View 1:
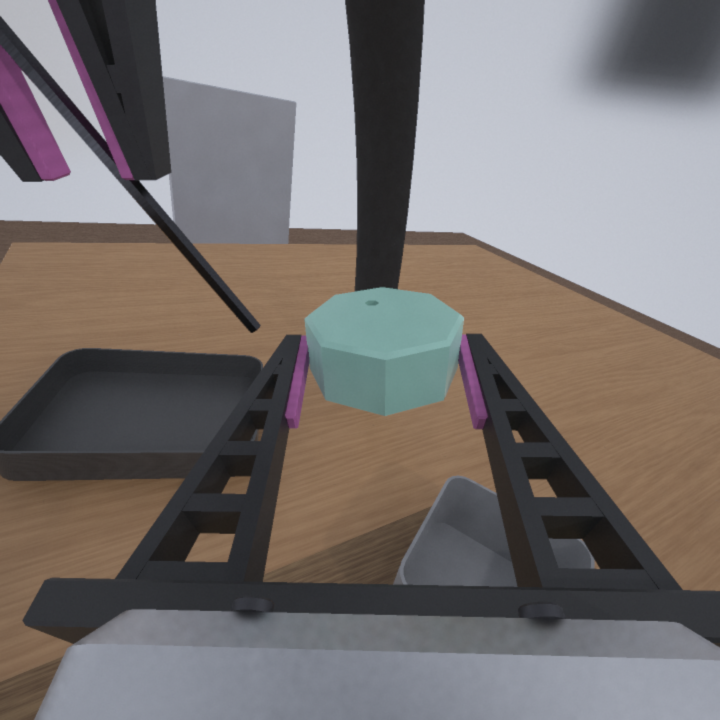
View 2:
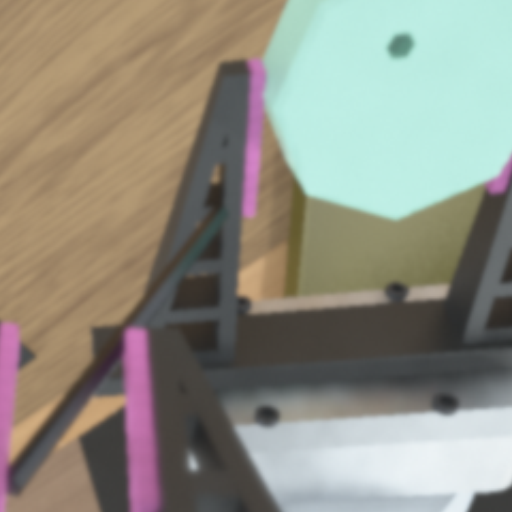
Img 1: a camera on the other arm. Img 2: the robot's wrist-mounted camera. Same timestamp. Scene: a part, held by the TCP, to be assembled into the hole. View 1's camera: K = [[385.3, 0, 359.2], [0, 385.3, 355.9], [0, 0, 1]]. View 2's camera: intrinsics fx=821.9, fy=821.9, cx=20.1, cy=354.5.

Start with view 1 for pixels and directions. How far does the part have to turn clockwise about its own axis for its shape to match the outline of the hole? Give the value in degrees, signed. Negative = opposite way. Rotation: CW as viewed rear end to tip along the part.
5
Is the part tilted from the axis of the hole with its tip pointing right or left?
right
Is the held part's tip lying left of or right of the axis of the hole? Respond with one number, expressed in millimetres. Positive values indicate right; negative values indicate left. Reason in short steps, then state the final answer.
Tip at [255, 329], hole at [371, 303]
Gap along the axis ≈ 3.2 mm
Pushed straight in, it lands at [257, 341]
Its miss has a component of 115.8 px left
Scale that way ≈ 4.1 px/mm
Offset = 115.8 / 4.1 = 28.2 mm
So: -28.2
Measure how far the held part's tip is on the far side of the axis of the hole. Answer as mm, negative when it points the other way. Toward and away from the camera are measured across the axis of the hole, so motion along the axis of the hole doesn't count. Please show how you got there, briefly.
View 1: tip at [255, 329], hole at [371, 303]
View 2: tip at [220, 212], hole at [400, 46]
Let g be the gap along the axis, d the offset away from view 1's camera, and s the offset to the right in view 1
s ≈ -28.2 mm
In view 1 it looks -5.4 mm out along the axis: 0.92 g + 0.39 d + 0.06 s = -5.4
In view 2 it looks -4.4 mm out along the axis: 0.41 g - 0.67 d + 0.61 s = -4.4
Solving: g = 3.2 mm, d = -17.1 mm
So: -17.1
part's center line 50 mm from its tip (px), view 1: [50, 89]
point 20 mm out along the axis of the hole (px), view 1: [371, 225]
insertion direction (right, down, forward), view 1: [0.02, 0.86, 0.51]
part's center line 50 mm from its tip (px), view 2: [64, 414]
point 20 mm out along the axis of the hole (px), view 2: [455, 87]
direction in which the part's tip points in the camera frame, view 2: [0.52, -0.58, 0.63]
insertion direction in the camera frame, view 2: [0.05, -0.56, 0.83]
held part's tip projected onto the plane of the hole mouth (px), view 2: [217, 204]
